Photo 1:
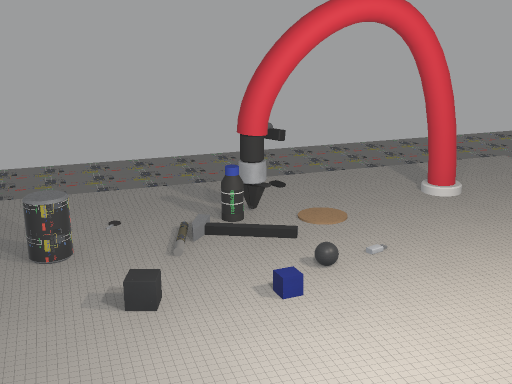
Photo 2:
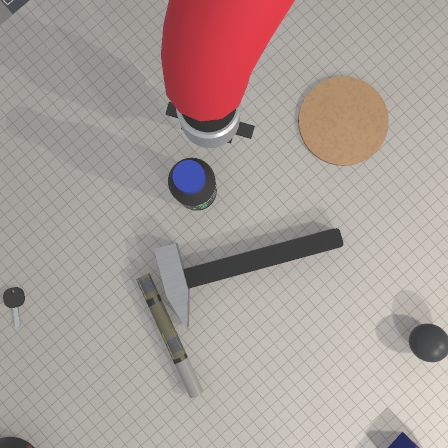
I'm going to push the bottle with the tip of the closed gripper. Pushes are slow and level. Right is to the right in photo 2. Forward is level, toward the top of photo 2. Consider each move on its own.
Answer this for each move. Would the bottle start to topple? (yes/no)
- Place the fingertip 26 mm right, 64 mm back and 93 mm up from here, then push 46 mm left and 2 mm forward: yes
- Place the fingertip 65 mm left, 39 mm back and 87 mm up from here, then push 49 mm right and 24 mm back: yes
